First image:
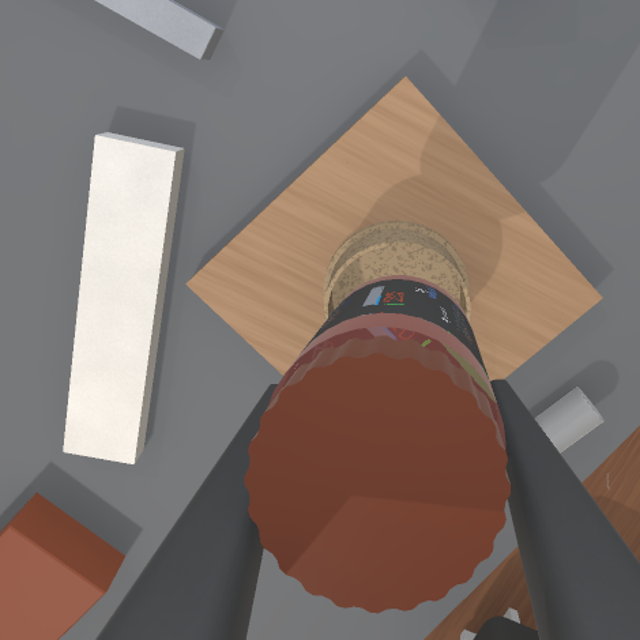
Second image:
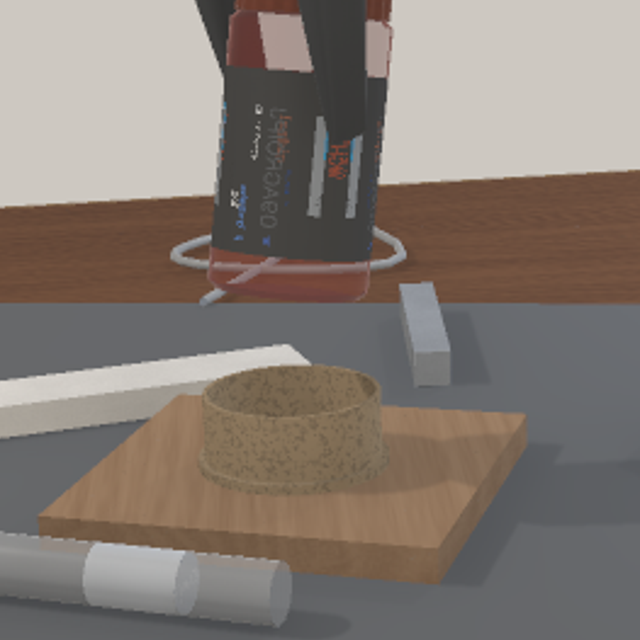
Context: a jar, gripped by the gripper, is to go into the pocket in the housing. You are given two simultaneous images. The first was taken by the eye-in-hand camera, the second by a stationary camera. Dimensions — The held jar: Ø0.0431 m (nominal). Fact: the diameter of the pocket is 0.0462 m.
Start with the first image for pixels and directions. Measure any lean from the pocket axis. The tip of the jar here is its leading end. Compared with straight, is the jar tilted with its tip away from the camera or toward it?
It's tilted with its tip away from the camera.
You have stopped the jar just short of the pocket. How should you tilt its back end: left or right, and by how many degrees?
Right, 3°
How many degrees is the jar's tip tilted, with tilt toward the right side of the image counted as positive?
3°
